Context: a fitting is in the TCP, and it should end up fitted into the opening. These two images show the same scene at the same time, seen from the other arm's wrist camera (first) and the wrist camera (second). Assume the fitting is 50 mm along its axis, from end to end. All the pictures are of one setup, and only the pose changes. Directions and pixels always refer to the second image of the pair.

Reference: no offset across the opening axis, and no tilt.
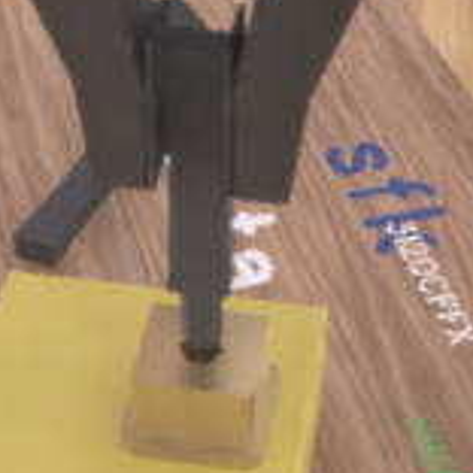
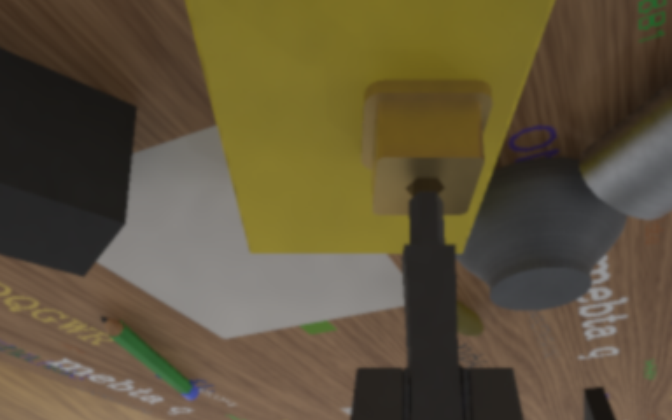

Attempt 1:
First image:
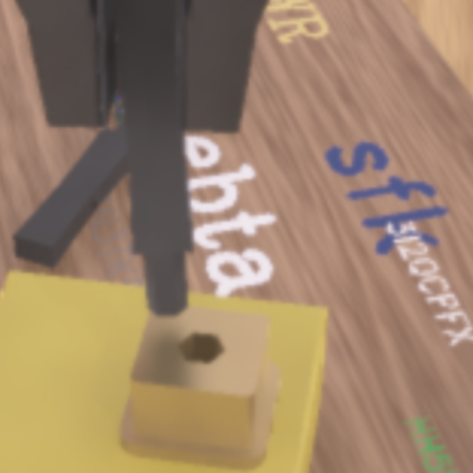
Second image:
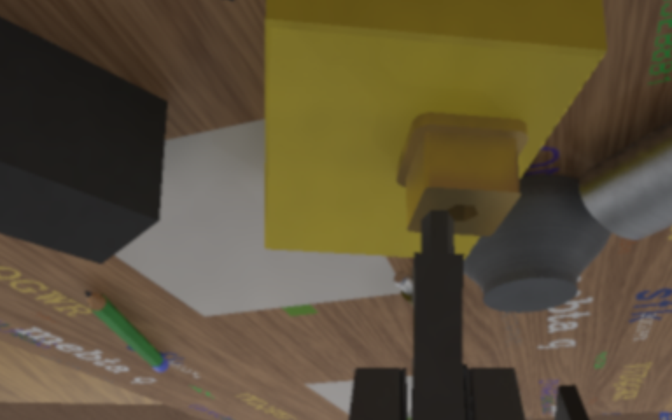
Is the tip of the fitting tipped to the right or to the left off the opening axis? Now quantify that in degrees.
Right, 1 degree
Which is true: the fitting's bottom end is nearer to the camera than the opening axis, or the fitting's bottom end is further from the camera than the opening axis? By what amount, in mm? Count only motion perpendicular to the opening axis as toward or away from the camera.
Nearer, 5 mm
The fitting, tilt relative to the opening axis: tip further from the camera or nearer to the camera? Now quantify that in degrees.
Further, 14 degrees
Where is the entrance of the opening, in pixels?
(460, 213)
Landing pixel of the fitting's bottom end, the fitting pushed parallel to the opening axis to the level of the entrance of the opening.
(437, 201)

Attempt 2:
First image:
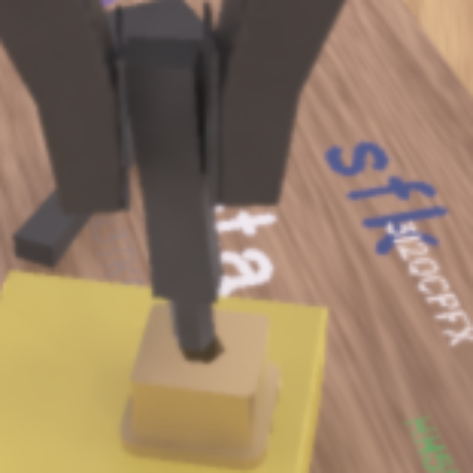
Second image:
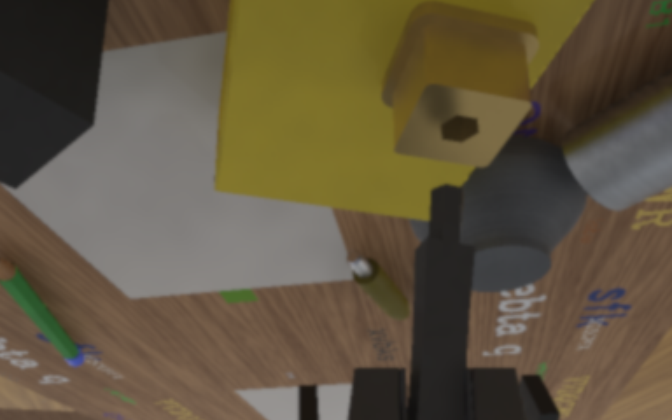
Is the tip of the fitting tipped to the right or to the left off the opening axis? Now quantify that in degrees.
Right, 6 degrees
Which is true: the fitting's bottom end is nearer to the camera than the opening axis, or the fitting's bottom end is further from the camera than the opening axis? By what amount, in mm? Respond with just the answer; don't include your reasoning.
Further, 5 mm
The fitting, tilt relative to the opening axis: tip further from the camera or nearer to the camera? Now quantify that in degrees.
Nearer, 5 degrees
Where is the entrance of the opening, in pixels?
(459, 129)
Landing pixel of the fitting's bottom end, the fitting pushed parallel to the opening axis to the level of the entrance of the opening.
(445, 152)

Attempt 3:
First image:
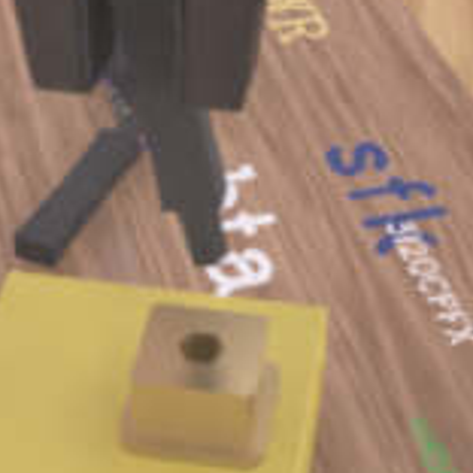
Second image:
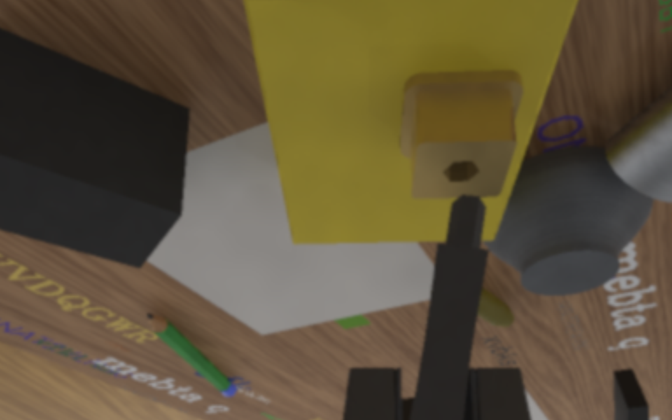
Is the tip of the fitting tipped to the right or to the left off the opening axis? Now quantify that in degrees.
Right, 11 degrees
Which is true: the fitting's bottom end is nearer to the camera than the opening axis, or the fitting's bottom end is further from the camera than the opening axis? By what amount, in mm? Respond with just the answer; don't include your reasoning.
Nearer, 7 mm
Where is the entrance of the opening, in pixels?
(461, 171)
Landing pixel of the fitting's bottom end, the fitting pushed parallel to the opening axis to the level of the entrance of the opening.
(465, 147)
